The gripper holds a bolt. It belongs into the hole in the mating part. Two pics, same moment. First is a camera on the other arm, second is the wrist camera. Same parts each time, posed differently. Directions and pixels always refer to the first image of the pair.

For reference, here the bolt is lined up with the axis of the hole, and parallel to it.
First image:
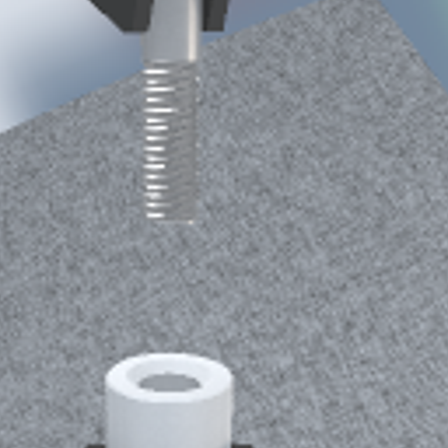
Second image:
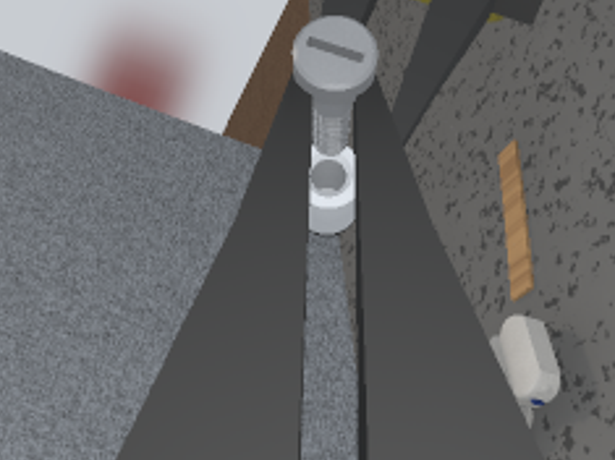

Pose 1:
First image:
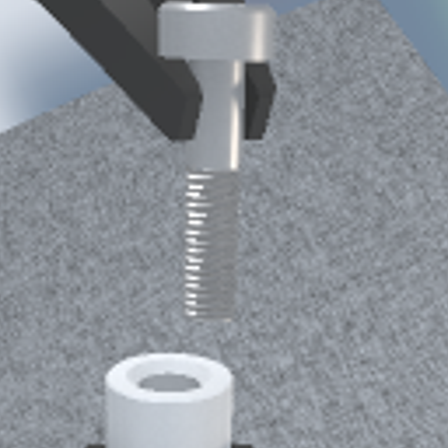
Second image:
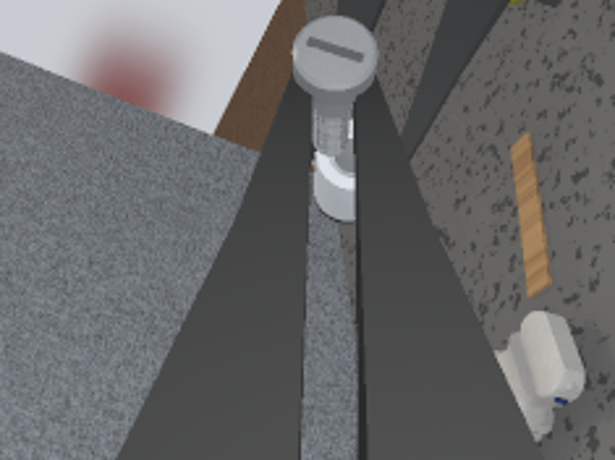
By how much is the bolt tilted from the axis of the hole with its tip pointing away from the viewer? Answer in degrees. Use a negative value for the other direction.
-1
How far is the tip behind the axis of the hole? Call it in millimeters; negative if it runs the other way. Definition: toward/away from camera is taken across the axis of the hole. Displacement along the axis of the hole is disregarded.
3
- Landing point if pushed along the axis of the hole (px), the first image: (207, 369)

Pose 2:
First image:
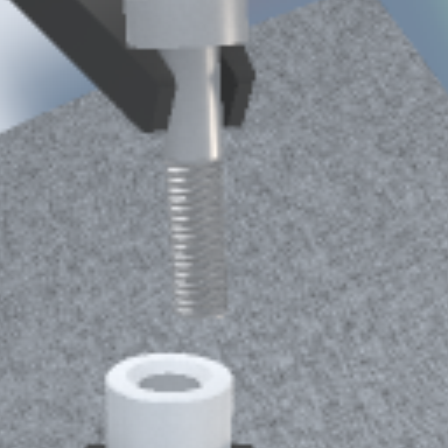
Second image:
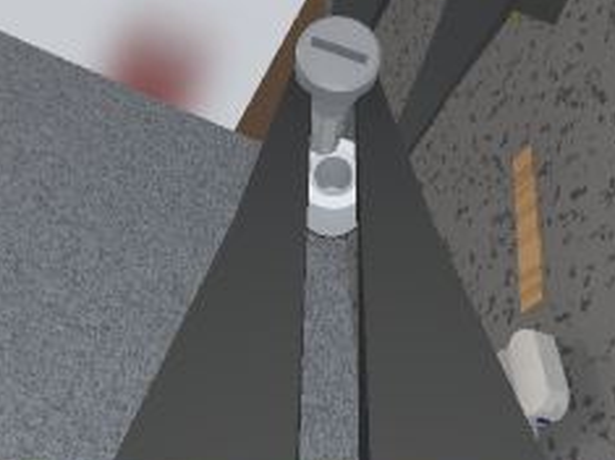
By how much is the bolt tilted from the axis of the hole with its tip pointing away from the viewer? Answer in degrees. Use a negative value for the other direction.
1
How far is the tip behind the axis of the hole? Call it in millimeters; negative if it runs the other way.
-3
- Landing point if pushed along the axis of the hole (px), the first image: (199, 382)

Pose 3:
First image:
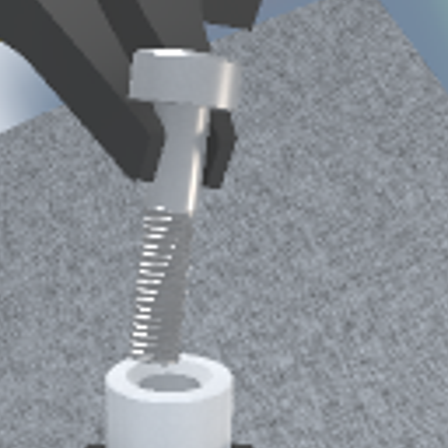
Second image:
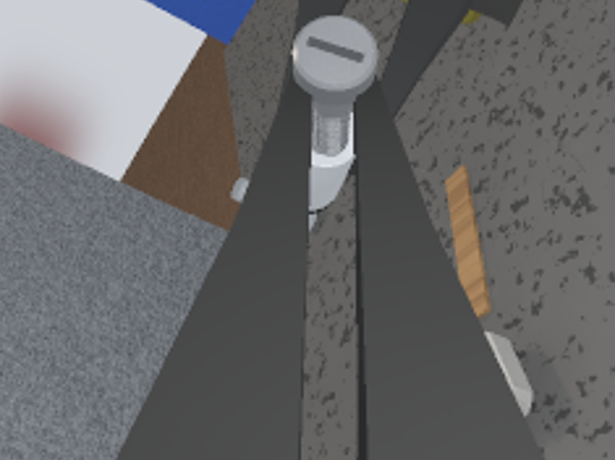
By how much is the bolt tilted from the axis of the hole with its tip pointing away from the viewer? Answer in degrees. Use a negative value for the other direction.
-9
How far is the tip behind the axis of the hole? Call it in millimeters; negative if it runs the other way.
3
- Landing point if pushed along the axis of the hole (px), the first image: (153, 368)
